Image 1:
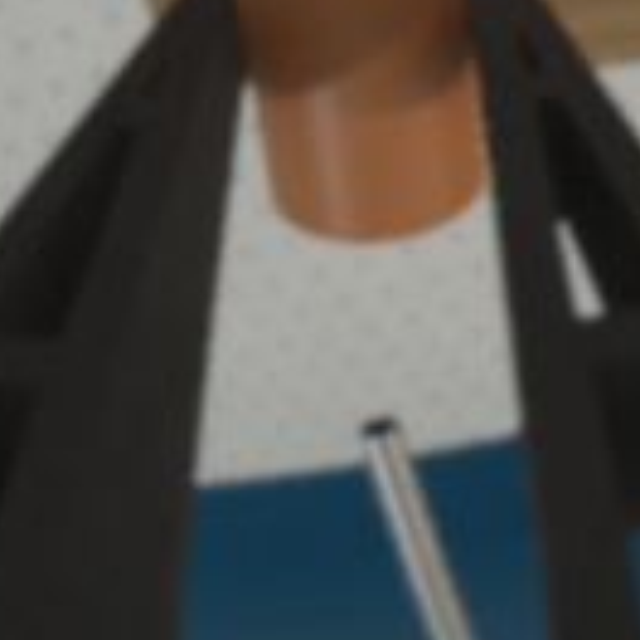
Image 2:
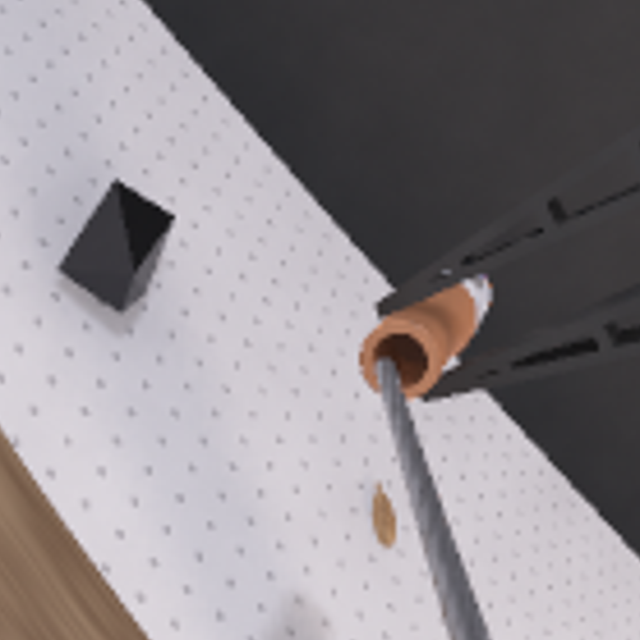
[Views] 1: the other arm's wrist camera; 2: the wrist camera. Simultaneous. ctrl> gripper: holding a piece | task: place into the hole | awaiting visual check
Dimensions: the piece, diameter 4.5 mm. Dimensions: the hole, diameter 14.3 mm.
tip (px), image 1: (378, 427)
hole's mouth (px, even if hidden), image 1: (378, 185)
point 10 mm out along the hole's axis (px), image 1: (390, 267)
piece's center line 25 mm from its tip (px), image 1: (436, 594)
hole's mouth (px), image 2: (399, 361)
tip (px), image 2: (384, 368)
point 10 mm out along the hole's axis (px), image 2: (392, 370)
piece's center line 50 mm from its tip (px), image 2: (405, 436)
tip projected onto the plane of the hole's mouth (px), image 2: (406, 342)
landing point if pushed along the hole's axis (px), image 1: (339, 209)

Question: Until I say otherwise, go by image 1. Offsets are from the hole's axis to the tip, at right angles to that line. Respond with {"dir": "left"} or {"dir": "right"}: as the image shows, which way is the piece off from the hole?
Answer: {"dir": "left"}

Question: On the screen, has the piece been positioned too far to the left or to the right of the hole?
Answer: It has been positioned too far to the left.

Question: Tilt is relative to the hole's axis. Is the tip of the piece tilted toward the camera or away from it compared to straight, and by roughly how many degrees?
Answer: Away from the camera, 13°

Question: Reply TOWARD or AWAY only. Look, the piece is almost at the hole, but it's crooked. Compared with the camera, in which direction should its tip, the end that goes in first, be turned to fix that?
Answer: TOWARD

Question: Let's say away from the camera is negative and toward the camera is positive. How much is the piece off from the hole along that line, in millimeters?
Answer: +3.3 mm

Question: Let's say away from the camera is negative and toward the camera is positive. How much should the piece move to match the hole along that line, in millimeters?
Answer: -3.3 mm

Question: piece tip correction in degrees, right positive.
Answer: 6

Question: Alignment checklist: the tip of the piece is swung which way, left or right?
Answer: left

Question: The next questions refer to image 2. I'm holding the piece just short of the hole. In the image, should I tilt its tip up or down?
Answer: Down

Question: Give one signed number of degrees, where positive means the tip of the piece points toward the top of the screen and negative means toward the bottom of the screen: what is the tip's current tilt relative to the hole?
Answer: 2
